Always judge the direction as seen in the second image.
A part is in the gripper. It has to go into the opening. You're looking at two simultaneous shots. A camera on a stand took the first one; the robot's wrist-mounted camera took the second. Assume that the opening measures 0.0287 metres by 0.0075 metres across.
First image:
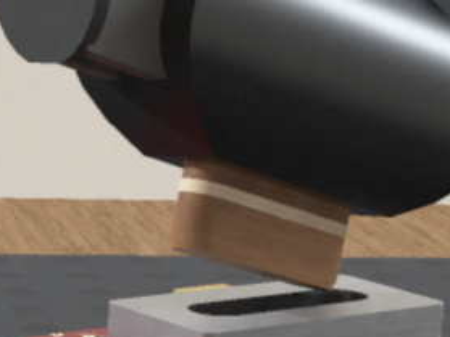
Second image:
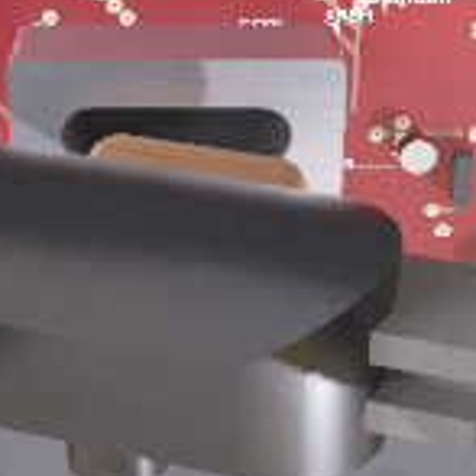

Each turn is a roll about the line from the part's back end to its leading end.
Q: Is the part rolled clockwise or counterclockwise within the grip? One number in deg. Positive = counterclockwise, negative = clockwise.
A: 1
